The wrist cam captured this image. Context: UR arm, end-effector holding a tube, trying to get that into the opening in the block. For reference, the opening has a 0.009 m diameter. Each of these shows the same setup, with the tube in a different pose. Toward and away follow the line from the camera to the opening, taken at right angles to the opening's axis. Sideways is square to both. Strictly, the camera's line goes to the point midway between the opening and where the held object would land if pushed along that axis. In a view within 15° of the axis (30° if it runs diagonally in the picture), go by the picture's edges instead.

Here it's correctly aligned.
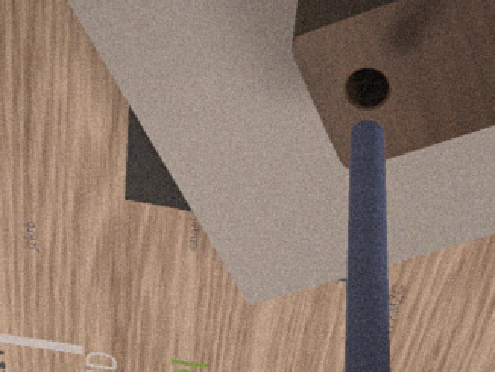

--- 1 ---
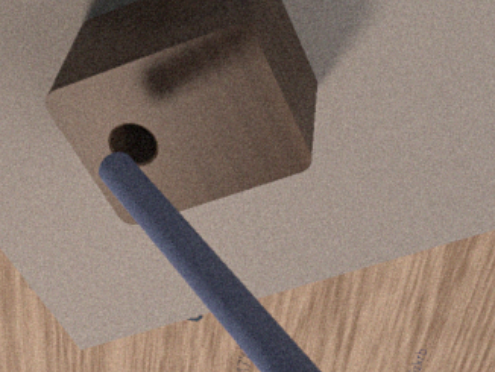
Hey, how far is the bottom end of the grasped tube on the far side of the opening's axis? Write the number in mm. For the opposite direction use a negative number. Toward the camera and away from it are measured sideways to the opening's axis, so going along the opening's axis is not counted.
-4

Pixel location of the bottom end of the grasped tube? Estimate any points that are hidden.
(116, 168)

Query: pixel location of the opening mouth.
(133, 145)
